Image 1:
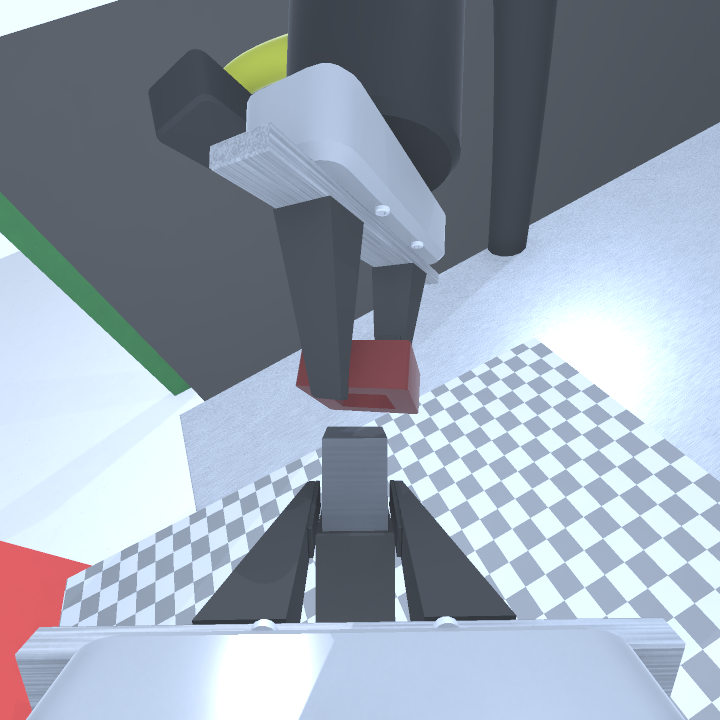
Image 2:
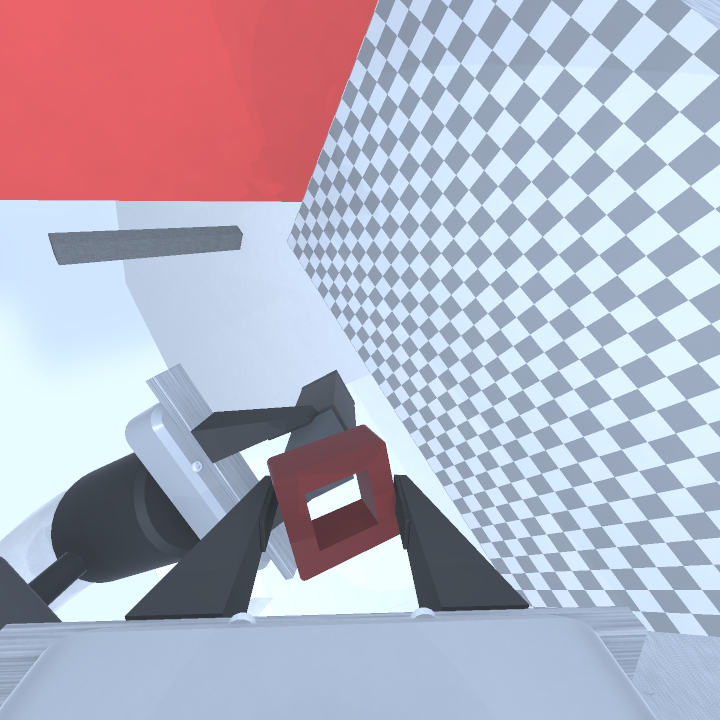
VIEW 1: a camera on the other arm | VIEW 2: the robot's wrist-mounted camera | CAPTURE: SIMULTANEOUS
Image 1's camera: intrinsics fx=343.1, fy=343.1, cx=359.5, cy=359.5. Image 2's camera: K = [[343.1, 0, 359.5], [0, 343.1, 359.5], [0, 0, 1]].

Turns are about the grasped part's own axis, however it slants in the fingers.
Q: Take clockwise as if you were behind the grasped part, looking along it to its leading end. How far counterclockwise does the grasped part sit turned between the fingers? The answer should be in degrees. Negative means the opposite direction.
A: +13.5

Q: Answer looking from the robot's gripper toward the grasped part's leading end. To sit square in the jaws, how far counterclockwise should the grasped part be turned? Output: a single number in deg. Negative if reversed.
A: -13.5
